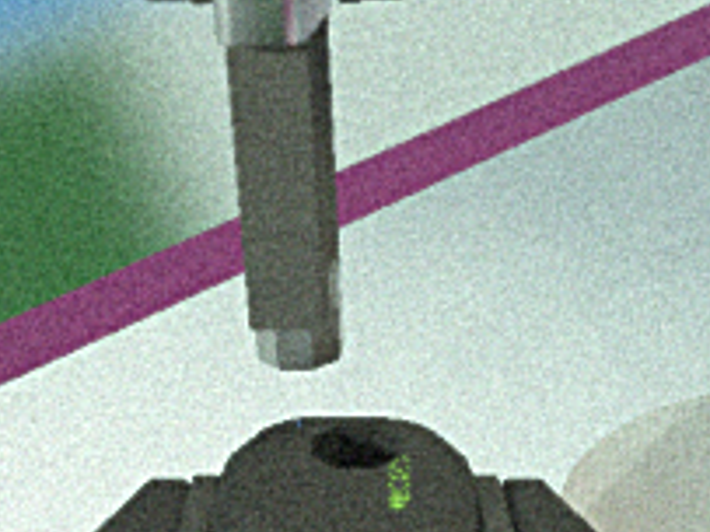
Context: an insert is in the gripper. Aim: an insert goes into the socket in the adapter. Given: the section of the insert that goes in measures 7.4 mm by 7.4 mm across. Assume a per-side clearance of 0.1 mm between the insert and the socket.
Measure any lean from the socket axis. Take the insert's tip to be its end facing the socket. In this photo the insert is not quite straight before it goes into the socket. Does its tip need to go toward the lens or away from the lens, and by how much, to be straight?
Away from the lens, 2°
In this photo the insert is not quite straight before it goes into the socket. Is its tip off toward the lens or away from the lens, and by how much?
Toward the lens, 2°
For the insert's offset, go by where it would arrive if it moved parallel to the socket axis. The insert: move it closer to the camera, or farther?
Closer
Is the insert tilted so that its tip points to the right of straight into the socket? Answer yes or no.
yes
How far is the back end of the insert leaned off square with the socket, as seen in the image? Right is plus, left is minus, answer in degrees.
-3°
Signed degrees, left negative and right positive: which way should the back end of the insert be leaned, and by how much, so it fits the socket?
+3°
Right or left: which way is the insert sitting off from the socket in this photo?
left
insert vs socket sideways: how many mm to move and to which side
4.7 mm, right
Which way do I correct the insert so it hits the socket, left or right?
right
